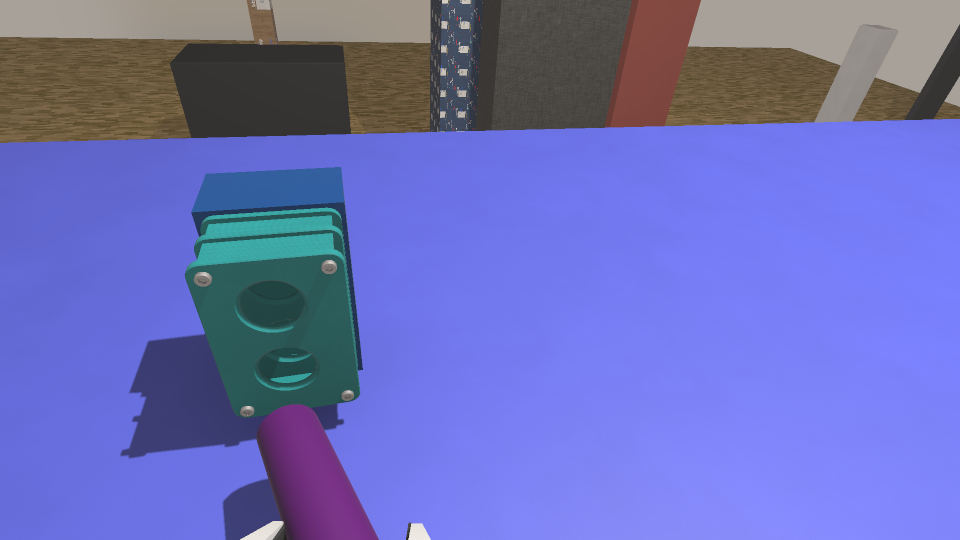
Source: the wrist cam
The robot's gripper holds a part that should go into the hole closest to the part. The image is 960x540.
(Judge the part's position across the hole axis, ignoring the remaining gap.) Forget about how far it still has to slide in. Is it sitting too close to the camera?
No
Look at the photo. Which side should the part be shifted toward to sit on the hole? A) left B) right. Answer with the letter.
A
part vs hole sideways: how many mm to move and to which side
1 mm, left
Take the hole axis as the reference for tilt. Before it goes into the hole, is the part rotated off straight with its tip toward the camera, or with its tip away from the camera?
It's rotated with its tip away from the camera.
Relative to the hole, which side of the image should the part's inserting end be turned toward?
Right
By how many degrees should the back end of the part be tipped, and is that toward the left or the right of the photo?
14°, toward the left.
